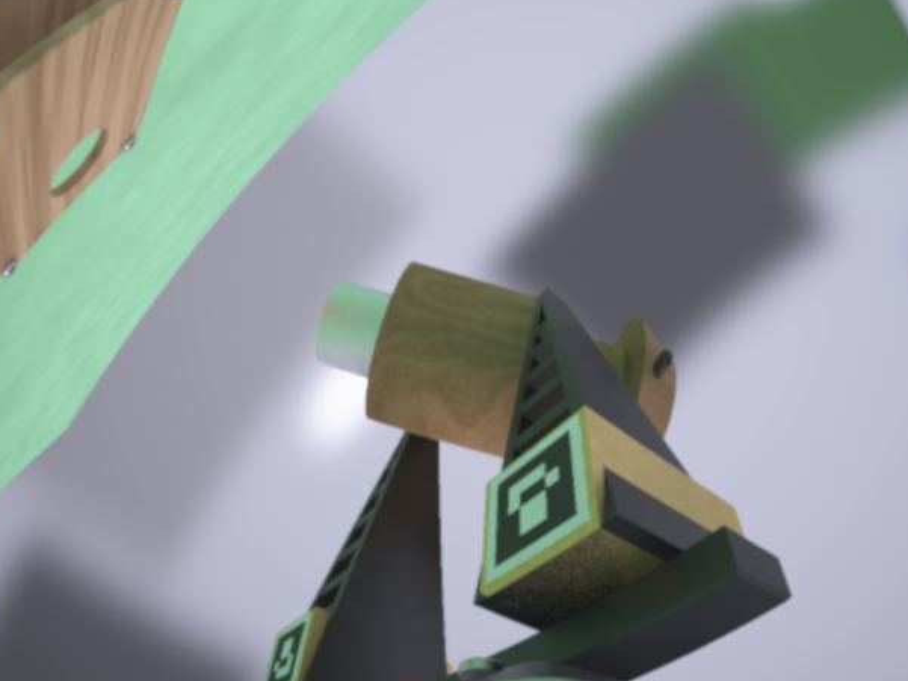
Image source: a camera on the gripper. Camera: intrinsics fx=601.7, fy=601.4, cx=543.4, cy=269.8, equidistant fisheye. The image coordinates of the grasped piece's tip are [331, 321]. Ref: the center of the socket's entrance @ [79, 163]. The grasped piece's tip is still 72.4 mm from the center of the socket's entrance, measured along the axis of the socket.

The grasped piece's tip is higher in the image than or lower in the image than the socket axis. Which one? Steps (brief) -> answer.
Tip at [331, 321], socket at [79, 163]
Gap along the axis ≈ 72.4 mm
Pushed straight in, it lands at [102, 119]
Its miss has a component of 47.6 px toward the top of the picture
Scale that way ≈ 4.3 px/mm
Offset = 47.6 / 4.3 = 11.1 mm
Answer: Higher
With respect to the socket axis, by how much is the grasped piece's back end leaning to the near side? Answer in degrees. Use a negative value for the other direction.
27
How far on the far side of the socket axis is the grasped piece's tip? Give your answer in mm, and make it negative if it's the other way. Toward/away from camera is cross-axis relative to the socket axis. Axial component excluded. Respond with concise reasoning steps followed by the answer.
Tip at [331, 321], socket at [79, 163]
Gap along the axis ≈ 72.4 mm
Pushed straight in, it lands at [102, 119]
Its miss has a component of 10.7 px to the near side
Scale that way ≈ 1.27 px/mm
Offset = 10.7 / 1.27 = 8.4 mm
Answer: -8.4
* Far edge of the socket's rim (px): [89, 170]
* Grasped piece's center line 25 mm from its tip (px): [433, 352]
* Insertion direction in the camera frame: [-0.68, -0.63, -0.38]
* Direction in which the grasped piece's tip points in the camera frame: [-0.96, -0.27, -0.05]
